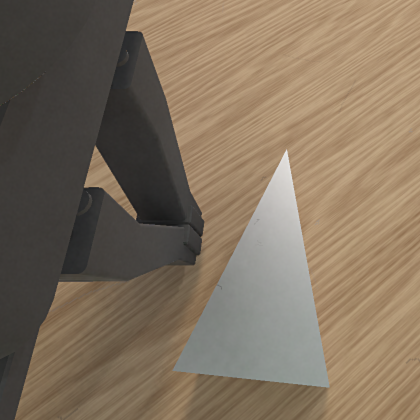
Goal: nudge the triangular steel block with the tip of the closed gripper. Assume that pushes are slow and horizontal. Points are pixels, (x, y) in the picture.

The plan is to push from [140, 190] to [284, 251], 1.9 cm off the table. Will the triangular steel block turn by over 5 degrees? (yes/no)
yes
